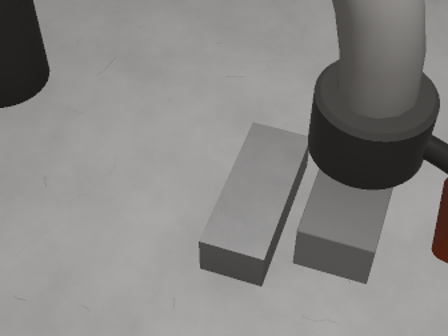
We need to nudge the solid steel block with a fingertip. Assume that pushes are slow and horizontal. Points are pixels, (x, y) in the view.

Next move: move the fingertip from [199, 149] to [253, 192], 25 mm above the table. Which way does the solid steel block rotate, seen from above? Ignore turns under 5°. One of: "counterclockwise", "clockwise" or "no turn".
no turn
